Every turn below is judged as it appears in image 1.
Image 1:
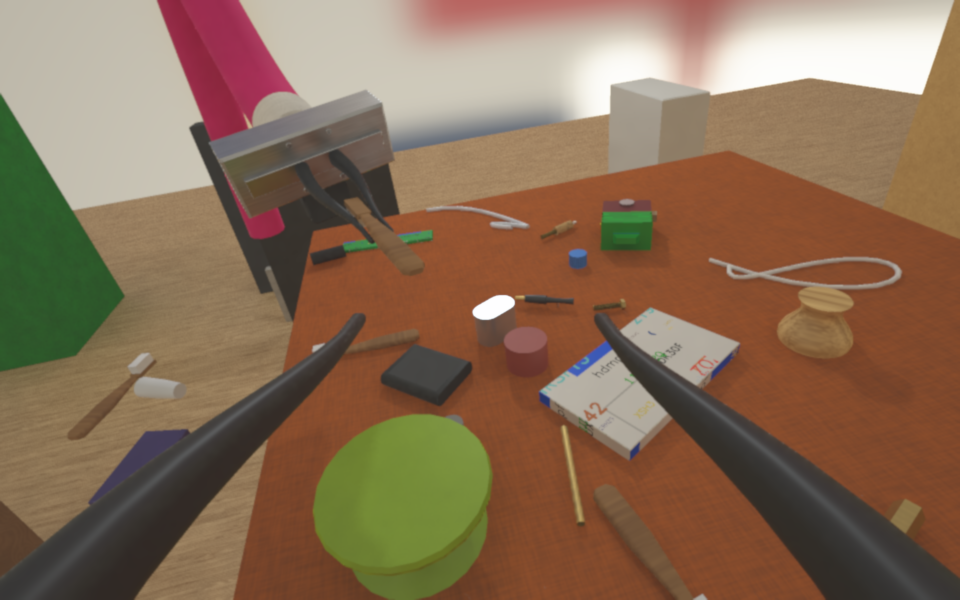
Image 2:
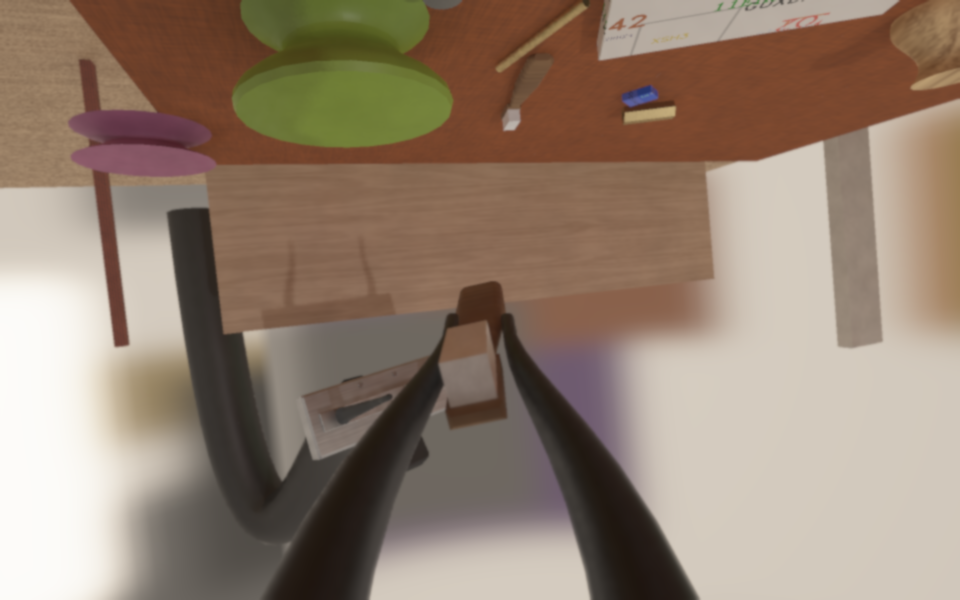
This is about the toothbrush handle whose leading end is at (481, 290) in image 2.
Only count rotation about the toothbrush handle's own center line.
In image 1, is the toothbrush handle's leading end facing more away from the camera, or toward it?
Toward

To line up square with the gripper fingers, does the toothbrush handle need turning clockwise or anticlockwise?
Anticlockwise

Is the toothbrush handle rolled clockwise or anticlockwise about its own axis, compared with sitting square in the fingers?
Clockwise
